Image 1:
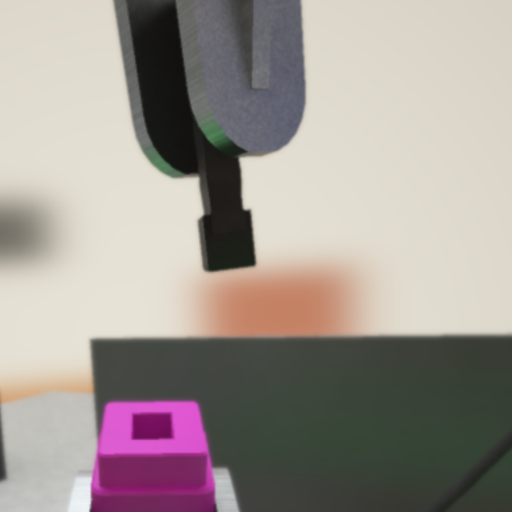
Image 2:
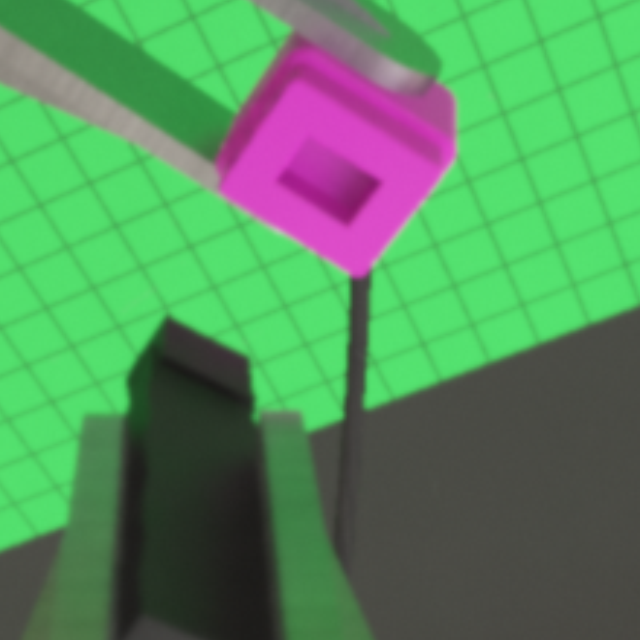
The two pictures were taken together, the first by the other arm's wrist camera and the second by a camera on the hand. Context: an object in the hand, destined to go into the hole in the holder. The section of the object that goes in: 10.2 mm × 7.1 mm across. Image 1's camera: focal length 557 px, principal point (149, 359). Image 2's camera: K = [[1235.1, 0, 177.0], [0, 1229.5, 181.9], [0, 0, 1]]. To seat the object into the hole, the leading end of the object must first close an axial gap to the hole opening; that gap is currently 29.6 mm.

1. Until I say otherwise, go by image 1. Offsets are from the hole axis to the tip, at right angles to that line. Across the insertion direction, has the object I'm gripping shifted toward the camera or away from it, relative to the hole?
It has shifted toward the camera.

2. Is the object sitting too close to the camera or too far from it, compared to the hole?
Too close

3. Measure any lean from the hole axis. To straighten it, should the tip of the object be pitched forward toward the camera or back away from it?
The tip should be pitched back away from the camera.

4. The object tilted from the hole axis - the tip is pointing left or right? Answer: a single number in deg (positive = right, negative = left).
7

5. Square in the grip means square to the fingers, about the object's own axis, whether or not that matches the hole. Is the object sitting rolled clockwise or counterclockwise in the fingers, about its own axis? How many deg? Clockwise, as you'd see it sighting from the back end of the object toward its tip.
Clockwise, 31°

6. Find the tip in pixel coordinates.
(228, 269)

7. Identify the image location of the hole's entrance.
(152, 425)

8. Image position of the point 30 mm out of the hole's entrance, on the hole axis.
(149, 261)

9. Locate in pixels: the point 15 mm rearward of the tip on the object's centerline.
(217, 169)

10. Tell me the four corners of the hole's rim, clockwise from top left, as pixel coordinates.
(132, 413), (171, 412), (173, 438), (131, 439)

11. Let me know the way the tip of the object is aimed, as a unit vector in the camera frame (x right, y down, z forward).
[0.13, 0.98, 0.17]

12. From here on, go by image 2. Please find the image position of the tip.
(190, 358)

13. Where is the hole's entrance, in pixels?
(327, 182)

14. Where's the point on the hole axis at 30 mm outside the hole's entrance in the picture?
(298, 306)

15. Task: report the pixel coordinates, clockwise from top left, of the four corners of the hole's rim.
(307, 136), (381, 182), (347, 227), (274, 181)

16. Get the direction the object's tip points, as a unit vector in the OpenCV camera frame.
[0.00, -0.41, 0.91]

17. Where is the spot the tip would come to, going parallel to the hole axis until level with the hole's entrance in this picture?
(236, 231)

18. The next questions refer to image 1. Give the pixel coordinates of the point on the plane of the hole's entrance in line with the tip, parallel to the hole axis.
(222, 438)

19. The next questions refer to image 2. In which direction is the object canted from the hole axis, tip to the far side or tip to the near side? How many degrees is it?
Far side, 4°

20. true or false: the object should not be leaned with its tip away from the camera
true
